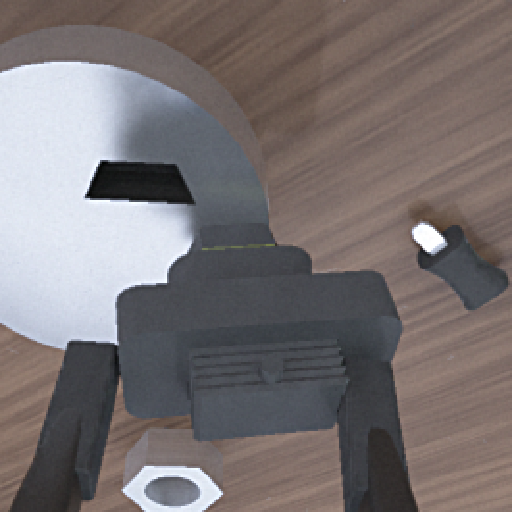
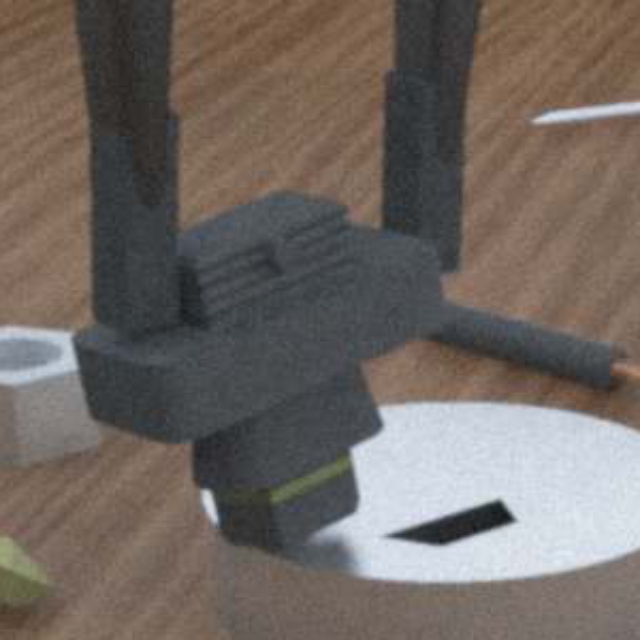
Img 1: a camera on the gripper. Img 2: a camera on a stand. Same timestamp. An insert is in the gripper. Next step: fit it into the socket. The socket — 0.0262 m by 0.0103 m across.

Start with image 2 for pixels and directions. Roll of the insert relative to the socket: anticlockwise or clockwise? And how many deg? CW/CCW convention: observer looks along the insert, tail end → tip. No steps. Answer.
1° anticlockwise

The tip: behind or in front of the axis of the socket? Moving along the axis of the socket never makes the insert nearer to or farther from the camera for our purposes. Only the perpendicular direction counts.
in front

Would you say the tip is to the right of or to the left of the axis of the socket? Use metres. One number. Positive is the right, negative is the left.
-0.025

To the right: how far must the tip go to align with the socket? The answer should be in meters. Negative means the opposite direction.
0.025

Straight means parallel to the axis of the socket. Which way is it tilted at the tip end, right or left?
right

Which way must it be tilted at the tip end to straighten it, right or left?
left

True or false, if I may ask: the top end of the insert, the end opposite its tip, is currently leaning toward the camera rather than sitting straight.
True
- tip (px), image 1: [232, 239]
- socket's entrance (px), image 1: [139, 182]
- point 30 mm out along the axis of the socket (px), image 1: [125, 266]
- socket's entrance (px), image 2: [460, 525]
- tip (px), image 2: [305, 524]
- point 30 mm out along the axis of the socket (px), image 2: [458, 350]
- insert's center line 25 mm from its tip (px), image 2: [274, 381]
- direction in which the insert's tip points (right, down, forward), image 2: [0.16, 0.90, 0.42]
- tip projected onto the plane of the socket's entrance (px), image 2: [305, 536]
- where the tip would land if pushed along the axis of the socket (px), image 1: [232, 234]
